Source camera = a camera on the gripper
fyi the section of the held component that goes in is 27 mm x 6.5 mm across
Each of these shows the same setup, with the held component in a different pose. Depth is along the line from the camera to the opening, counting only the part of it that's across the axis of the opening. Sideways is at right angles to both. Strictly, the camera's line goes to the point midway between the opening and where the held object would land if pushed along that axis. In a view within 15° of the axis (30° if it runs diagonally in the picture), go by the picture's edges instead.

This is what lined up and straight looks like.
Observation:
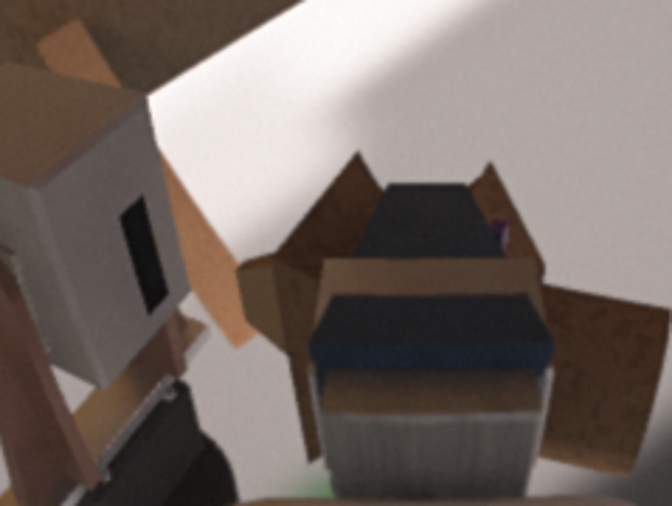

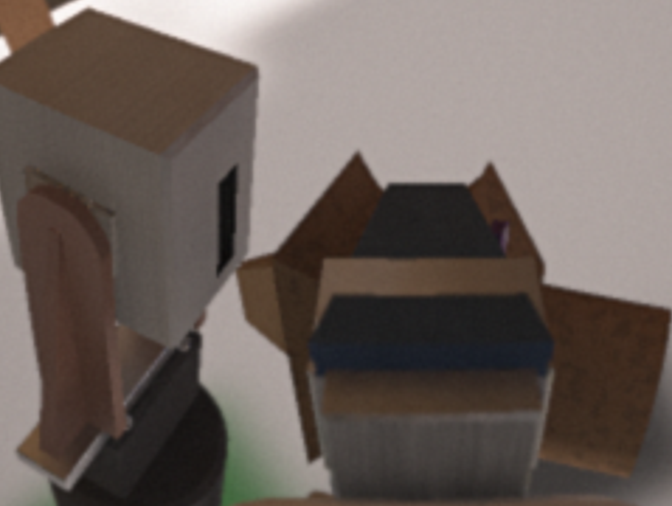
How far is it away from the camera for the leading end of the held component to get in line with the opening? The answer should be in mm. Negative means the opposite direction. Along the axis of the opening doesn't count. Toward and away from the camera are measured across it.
11.2

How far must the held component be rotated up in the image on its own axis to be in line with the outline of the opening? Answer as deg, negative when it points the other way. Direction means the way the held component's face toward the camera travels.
0.0

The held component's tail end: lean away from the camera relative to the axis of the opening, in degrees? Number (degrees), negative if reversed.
-10.2

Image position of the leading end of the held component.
[244, 291]

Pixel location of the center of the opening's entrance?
[226, 222]

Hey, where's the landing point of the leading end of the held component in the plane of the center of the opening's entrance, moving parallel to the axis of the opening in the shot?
[188, 266]

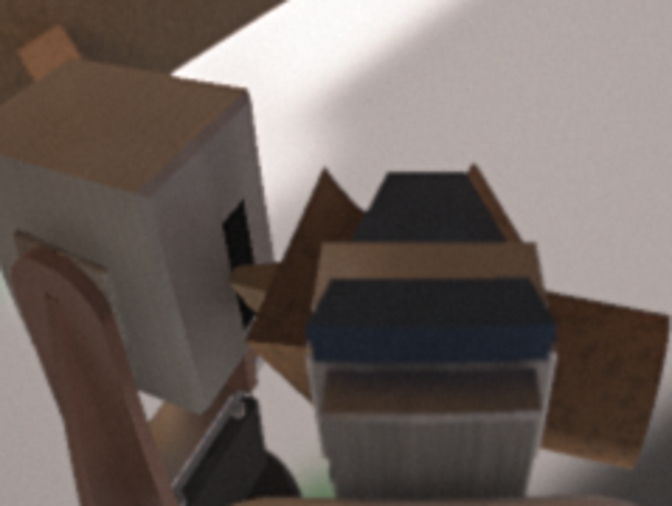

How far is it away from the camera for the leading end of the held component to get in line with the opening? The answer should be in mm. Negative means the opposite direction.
-2.1

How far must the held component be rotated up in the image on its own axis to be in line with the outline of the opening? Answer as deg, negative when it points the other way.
24.5

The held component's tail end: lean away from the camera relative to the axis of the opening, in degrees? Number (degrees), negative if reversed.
-1.3

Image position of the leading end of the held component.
[244, 289]

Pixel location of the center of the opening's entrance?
[243, 267]

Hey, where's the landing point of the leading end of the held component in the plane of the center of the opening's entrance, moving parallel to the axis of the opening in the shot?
[242, 288]

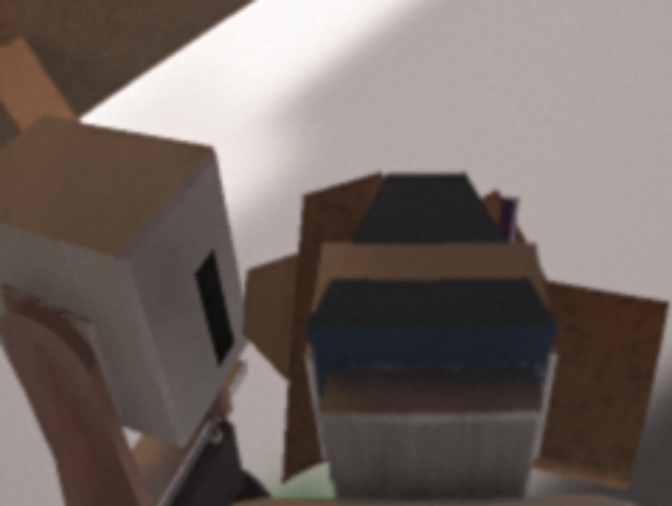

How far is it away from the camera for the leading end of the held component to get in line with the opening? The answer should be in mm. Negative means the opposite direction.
4.1

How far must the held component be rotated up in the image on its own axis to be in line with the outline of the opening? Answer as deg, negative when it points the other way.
-25.4

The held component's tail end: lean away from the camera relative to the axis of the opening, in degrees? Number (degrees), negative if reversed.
-6.2

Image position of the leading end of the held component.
[248, 300]

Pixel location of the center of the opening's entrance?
[216, 310]

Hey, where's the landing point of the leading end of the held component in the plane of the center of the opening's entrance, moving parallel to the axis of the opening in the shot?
[212, 291]

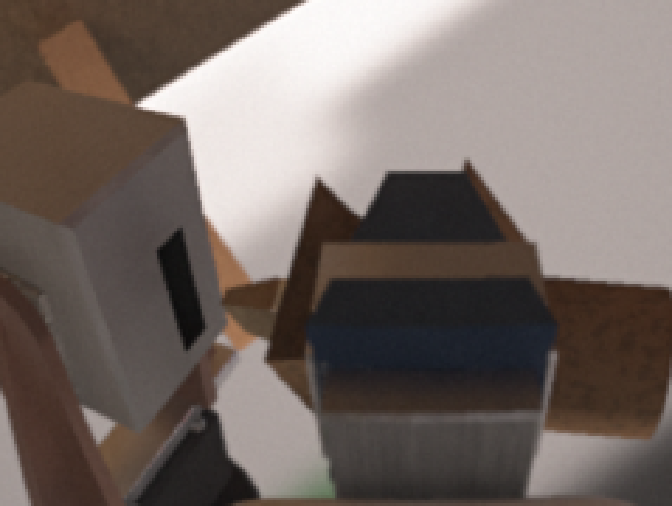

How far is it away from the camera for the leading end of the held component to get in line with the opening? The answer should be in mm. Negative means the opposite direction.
-0.7

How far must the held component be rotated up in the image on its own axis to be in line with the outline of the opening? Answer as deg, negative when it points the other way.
24.2

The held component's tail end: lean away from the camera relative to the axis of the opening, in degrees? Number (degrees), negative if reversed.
4.9

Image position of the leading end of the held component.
[234, 310]

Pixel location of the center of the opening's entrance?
[182, 292]

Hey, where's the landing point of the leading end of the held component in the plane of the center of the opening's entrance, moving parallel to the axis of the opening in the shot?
[184, 292]

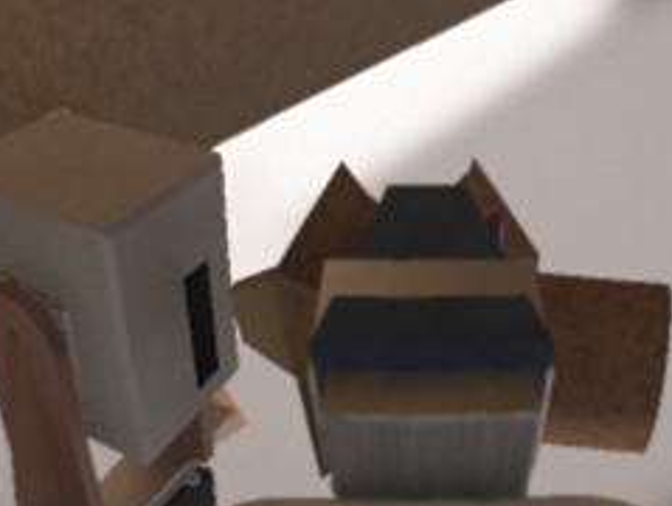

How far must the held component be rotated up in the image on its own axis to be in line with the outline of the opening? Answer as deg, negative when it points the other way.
9.4

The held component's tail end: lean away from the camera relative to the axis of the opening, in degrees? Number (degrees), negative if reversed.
2.1

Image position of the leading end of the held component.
[238, 312]

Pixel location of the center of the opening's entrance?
[202, 327]

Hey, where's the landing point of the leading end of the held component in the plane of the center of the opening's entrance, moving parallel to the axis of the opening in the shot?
[209, 302]

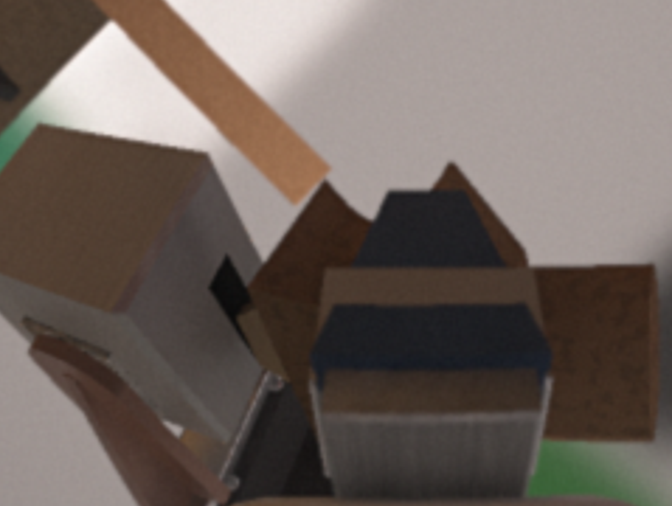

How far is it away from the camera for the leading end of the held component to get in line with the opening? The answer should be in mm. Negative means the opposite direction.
-2.8

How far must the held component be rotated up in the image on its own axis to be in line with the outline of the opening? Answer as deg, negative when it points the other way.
-15.7

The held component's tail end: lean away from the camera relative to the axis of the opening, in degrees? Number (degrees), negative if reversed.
-6.2

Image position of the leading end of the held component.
[251, 336]

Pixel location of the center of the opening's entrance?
[241, 308]

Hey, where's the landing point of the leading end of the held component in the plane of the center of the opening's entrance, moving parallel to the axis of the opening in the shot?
[241, 334]

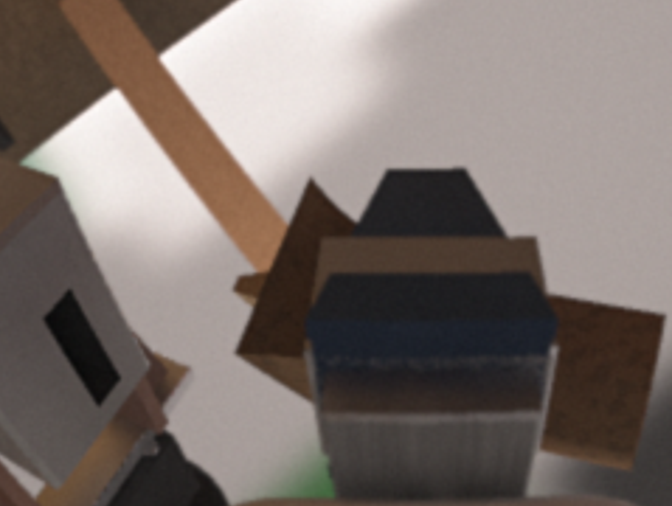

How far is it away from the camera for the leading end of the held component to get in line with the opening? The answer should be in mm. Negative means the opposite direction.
-18.9

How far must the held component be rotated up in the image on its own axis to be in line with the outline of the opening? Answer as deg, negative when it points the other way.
21.5

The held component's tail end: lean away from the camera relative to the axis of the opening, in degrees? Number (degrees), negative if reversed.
-2.7

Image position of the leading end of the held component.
[250, 295]

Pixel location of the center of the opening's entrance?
[84, 351]

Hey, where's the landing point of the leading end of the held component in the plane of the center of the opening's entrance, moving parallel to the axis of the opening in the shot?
[171, 269]
